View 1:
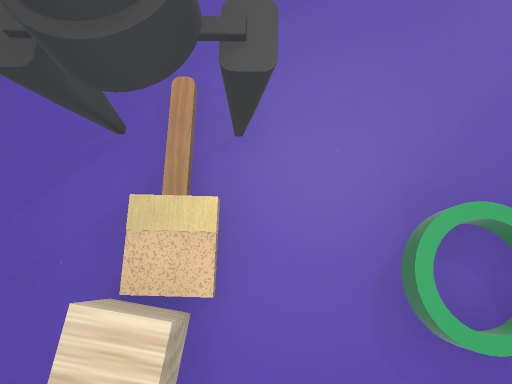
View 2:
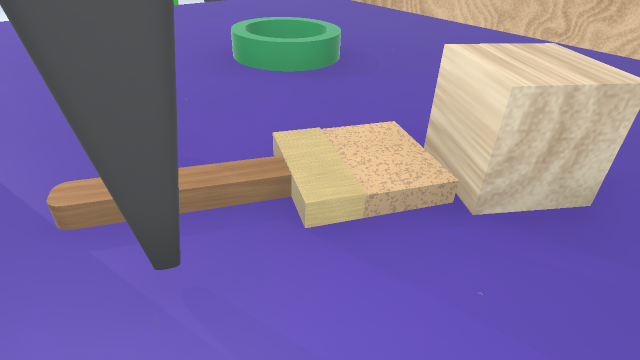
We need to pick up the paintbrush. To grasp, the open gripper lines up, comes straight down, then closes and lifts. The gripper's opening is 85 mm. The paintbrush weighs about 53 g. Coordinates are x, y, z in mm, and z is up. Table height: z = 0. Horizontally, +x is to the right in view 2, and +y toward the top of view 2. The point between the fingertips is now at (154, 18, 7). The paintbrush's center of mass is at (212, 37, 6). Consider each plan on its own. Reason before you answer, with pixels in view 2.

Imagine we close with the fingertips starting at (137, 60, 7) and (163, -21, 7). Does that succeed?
Open fingertips: (160, 143) and (156, 255)
Their height above the table: 7 mm
Way in: clear.
The fingers overlap it by 5 mm from their tips.
Width at the pads: 17 mm
Once gripped, the pads press on it head-on.
Weight: about 53 g
Center of mass: (303, 172), 65 mm horizontally from the middle of where it's gripped
The pads can hold that.
Answer: Yes

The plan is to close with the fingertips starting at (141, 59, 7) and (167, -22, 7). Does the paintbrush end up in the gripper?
Open fingertips: (168, 145) and (168, 258)
Their height above the table: 7 mm
Way in: clear.
The fingers overlap it by 5 mm from their tips.
Width at the pads: 17 mm
Once gripped, the pads press on it head-on.
Weight: about 53 g
Center of mass: (303, 172), 61 mm horizontally from the middle of where it's gripped
The pads can hold that.
Answer: Yes

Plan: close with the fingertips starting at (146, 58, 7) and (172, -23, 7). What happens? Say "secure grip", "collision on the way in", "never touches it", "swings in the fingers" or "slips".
Open fingertips: (176, 145) and (180, 258)
Their height above the table: 7 mm
Way in: clear.
The fingers overlap it by 5 mm from their tips.
Width at the pads: 17 mm
Once gripped, the pads press on it head-on.
Weight: about 53 g
Center of mass: (303, 172), 56 mm horizontally from the middle of where it's gripped
The pads can hold that.
Answer: secure grip

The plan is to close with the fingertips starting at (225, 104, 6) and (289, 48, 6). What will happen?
Open fingertips: (327, 117) and (457, 166)
Their height above the table: 6 mm
Way in: a finger hits the cube at (494, 65).
Answer: A finger hits the cube on the way in.
